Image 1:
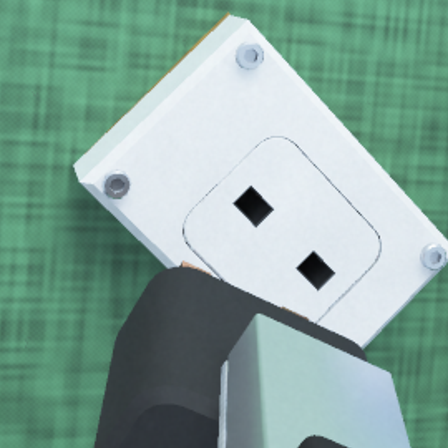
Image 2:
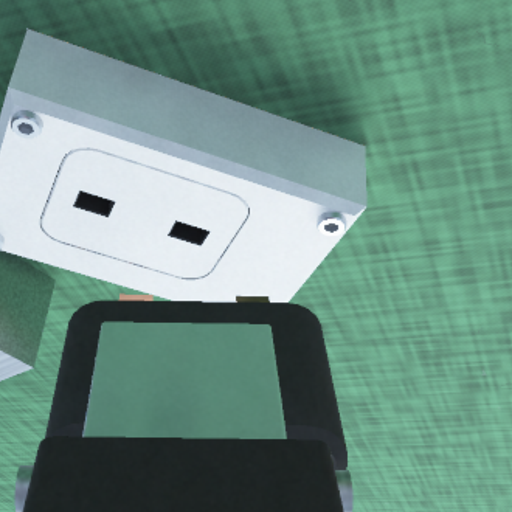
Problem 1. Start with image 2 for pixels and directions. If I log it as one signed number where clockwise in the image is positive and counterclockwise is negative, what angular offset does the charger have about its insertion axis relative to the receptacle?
-21°
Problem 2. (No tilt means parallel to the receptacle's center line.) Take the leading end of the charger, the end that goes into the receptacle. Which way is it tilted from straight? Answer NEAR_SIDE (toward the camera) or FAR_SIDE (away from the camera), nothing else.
FAR_SIDE
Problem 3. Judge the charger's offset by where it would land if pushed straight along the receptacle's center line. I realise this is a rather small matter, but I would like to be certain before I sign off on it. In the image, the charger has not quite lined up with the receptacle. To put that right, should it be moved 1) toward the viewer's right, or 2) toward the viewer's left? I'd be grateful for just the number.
2
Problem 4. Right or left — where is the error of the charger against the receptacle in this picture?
Right
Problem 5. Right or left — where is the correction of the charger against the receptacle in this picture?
Left
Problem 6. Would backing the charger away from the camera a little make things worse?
No
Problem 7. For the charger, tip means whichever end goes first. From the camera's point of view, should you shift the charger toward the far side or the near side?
The far side
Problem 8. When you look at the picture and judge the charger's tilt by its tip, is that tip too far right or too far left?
The tip is too far left.
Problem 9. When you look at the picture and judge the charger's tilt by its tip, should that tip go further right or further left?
The tip should go further right.
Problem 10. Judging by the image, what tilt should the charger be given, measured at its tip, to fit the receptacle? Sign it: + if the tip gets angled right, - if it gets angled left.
3°
